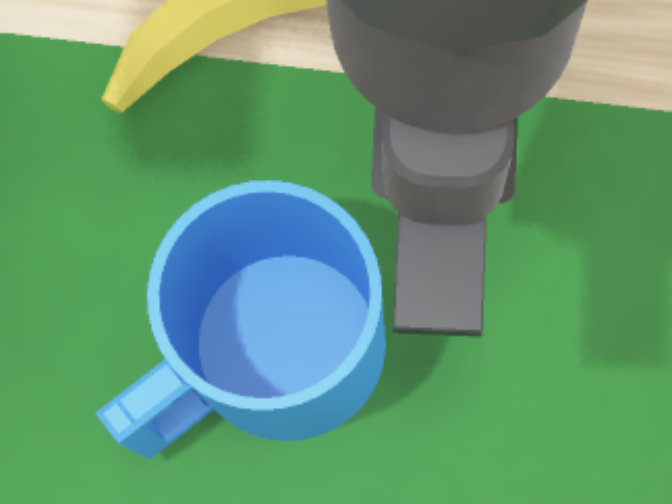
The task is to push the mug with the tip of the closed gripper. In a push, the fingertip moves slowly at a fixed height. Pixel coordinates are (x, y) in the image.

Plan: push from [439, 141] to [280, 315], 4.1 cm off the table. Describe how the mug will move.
It slides along with almost no turn.
